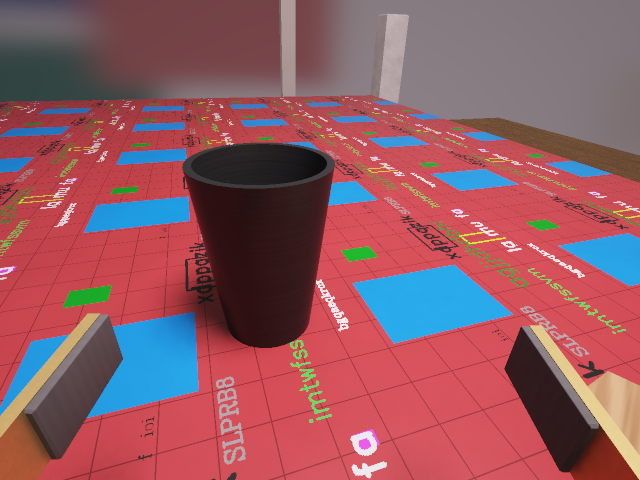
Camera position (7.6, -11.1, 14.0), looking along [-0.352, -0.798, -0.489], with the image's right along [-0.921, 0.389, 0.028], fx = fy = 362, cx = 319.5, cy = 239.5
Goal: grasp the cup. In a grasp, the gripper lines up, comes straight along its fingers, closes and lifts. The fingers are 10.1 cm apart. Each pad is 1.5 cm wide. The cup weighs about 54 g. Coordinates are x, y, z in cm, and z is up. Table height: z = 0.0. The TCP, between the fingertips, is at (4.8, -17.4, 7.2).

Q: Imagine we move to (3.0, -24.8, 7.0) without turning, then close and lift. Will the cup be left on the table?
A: Yes
